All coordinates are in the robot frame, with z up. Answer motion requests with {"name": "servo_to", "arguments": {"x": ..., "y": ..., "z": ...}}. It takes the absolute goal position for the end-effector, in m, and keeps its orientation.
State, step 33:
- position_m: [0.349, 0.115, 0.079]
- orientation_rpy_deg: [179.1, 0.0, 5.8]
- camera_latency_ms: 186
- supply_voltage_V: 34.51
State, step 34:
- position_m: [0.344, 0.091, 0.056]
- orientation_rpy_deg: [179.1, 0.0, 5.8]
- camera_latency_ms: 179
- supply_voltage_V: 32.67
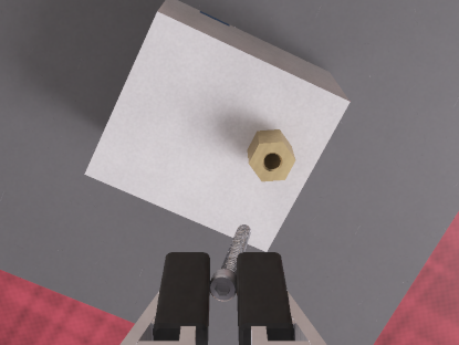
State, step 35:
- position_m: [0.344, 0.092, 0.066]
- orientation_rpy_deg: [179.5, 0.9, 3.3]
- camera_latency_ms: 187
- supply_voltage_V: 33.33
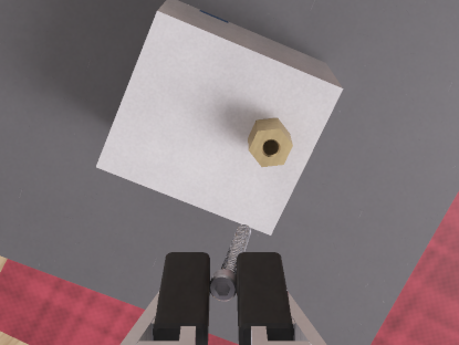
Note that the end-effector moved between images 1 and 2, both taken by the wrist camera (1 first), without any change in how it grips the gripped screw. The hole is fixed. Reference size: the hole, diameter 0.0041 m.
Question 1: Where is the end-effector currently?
[0.344, 0.092, 0.066]
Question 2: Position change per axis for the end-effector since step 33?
[-0.005, -0.023, -0.013]
